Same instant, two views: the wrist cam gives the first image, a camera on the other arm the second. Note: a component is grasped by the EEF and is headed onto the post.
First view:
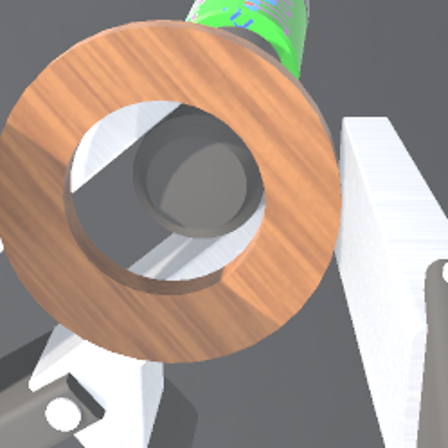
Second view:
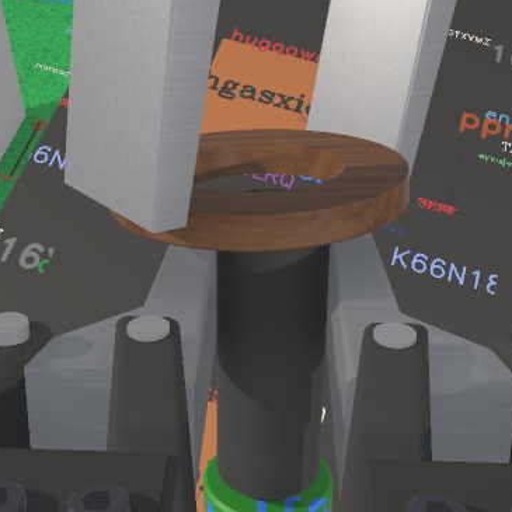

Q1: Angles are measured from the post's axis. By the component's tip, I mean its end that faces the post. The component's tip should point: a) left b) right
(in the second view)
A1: a
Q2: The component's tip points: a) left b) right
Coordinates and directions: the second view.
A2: b
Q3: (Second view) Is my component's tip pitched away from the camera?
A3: No.
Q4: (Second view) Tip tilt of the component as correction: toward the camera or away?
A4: As correction, the tip should be tilted 4° away from the camera.
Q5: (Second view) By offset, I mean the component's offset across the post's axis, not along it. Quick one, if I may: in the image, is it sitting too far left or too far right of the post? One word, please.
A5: left
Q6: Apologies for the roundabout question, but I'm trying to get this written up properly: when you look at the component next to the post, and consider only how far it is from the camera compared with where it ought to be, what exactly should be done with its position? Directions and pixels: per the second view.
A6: Move it farther from the camera
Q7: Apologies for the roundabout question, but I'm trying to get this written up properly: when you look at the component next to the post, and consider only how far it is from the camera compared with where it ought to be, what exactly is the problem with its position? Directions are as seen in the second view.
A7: It's too close to the camera
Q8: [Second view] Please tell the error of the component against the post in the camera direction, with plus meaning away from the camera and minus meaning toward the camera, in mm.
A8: -2.3 mm
